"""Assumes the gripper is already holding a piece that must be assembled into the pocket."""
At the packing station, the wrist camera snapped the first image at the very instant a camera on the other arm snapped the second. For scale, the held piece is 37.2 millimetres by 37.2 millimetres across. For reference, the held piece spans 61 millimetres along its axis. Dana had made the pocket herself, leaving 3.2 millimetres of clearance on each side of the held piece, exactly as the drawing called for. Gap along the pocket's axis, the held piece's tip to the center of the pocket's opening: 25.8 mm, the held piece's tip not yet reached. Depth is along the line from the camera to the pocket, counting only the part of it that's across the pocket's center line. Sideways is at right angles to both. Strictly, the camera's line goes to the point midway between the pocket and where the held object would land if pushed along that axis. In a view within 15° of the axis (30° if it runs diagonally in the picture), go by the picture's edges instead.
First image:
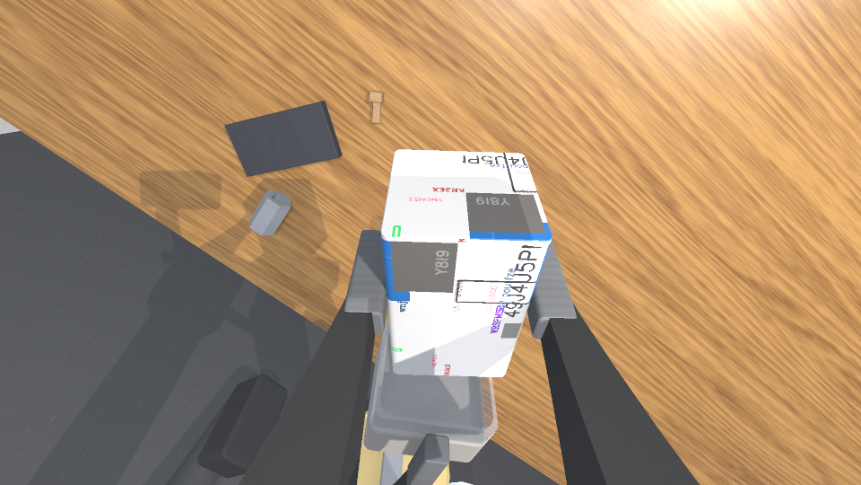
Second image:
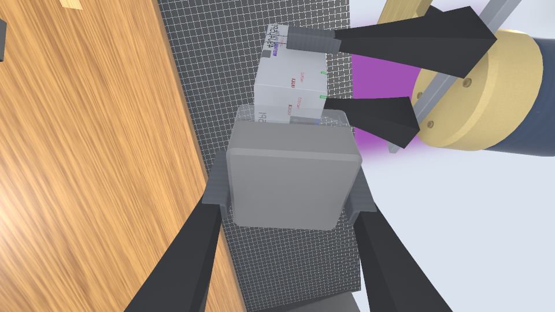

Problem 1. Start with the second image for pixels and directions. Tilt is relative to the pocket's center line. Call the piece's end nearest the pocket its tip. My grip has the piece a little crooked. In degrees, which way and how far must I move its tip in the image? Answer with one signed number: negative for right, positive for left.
-5°
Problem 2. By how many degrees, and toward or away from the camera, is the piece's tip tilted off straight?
13 degrees, away from the camera.
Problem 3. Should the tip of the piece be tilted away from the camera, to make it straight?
No
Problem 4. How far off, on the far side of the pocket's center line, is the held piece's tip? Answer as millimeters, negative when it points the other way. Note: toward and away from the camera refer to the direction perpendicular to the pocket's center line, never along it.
-3.5
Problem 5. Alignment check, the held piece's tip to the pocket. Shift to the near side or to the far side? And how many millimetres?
3.5 mm to the far side
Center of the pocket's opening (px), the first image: [438, 367]
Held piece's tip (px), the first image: [448, 327]
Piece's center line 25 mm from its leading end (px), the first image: [453, 282]
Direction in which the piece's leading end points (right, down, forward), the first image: [-0.03, 0.73, 0.68]
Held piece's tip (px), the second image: [287, 114]
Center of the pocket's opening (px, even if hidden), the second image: [287, 149]
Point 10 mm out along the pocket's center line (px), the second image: [287, 136]
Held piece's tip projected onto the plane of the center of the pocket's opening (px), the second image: [288, 143]
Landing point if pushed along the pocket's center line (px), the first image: [430, 365]
